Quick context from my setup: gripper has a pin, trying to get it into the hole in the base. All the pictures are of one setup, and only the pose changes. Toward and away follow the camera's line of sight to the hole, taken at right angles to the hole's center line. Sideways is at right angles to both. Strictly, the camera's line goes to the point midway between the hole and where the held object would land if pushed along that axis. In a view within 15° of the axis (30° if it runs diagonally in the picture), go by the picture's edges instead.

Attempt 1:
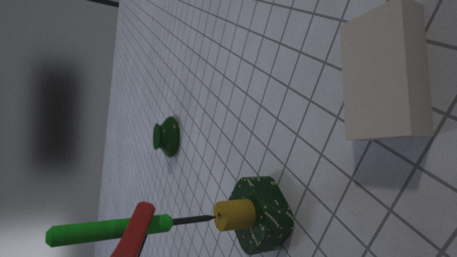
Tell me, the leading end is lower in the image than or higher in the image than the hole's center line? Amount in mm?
0 mm
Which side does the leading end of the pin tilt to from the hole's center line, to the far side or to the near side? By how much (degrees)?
0°
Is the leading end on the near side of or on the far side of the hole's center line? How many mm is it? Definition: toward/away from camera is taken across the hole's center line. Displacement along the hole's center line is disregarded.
0 mm
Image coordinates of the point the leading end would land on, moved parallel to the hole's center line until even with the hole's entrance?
[219, 216]

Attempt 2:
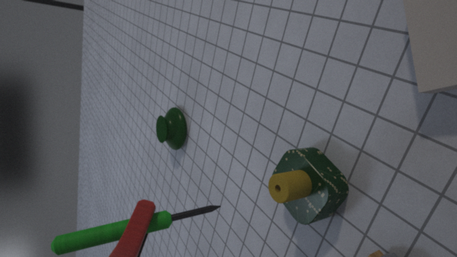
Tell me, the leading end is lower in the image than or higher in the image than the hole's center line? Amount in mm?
2 mm lower
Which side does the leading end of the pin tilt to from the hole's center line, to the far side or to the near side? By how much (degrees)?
26° to the near side
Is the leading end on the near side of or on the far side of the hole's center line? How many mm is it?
7 mm to the far side
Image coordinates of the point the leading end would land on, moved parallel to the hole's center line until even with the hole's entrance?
[268, 195]

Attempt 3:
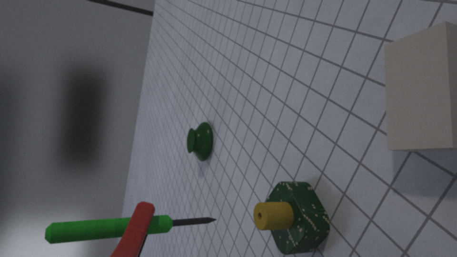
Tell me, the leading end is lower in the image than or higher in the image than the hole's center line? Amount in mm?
1 mm lower
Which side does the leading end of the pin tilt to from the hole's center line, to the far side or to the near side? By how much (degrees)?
2° to the far side
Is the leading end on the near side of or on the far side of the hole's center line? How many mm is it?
3 mm to the near side
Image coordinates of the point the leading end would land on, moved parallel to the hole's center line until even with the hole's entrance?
[262, 217]

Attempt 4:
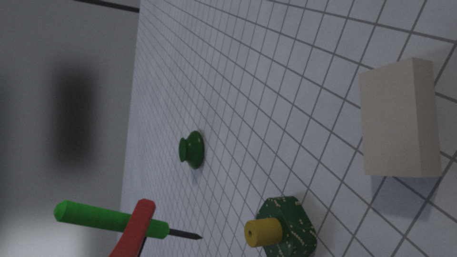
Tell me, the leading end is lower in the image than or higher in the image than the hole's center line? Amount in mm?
1 mm higher
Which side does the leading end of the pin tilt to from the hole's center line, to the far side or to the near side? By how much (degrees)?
23° to the far side
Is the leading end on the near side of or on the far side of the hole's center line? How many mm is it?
2 mm to the near side
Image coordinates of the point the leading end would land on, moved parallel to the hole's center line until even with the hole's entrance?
[251, 231]

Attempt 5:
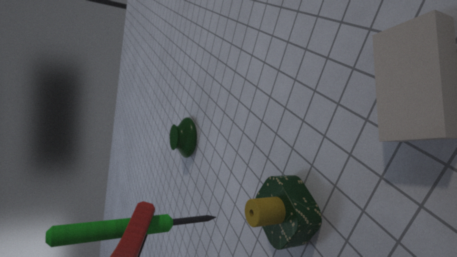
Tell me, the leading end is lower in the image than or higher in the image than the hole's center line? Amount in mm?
0 mm
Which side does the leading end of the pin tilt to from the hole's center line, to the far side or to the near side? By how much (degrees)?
0°
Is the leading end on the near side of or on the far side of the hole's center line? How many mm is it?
0 mm
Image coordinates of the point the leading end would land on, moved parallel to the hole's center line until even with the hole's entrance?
[251, 213]

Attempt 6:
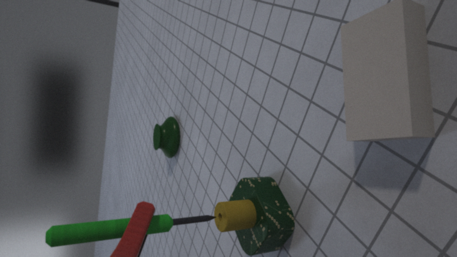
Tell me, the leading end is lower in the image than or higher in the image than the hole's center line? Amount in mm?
0 mm
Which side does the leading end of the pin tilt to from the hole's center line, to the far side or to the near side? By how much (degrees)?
0°
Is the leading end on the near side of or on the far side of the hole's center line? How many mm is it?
0 mm
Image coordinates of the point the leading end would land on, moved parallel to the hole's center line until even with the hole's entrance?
[220, 216]

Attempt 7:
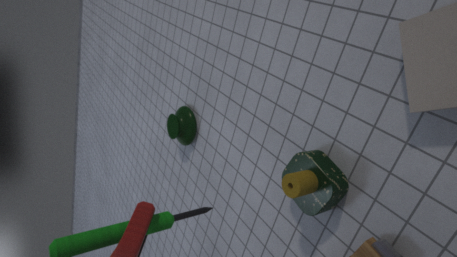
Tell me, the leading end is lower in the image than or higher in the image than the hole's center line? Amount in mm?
1 mm lower
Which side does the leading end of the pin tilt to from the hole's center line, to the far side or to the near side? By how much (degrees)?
0°
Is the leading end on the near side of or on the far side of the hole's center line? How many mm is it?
8 mm to the far side
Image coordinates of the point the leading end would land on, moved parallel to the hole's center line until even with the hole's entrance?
[280, 190]

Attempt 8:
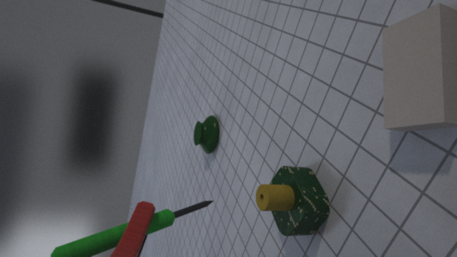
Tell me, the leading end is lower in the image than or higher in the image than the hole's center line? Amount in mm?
2 mm lower
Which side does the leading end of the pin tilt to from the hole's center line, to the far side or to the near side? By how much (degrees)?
10° to the far side
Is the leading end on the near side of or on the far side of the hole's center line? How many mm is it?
2 mm to the near side
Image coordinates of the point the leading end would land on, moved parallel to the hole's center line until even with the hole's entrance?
[263, 201]
